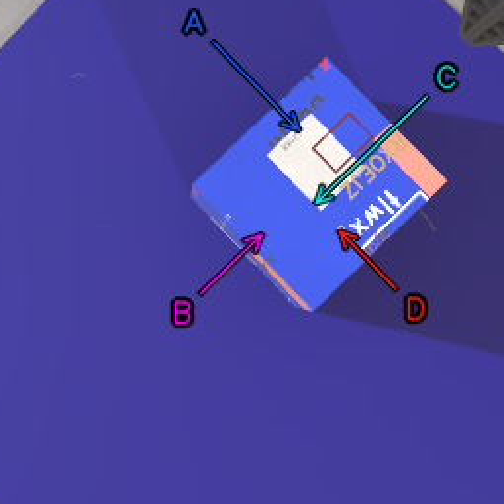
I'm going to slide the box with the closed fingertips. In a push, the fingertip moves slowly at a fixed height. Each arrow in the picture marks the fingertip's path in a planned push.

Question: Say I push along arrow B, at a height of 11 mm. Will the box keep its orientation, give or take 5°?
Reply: Yes.
